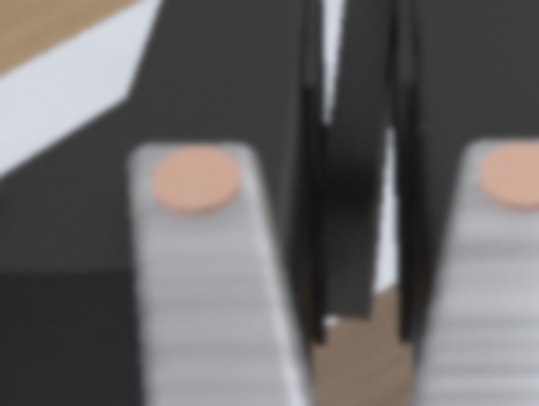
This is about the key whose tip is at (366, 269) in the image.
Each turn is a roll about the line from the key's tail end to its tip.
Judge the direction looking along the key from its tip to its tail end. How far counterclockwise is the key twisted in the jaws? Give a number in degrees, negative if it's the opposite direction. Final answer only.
6
